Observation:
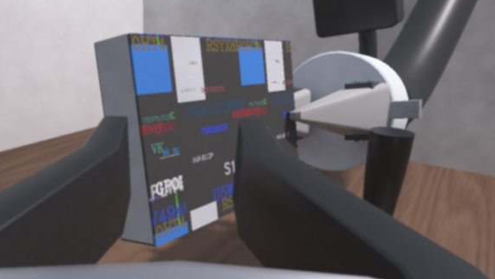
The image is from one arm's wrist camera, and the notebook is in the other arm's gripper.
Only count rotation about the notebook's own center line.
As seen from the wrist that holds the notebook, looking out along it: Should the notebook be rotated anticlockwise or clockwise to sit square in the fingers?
Anticlockwise

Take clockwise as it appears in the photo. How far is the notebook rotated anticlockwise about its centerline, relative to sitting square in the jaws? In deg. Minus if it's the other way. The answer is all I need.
+2

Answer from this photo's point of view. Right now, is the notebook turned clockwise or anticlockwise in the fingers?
Anticlockwise
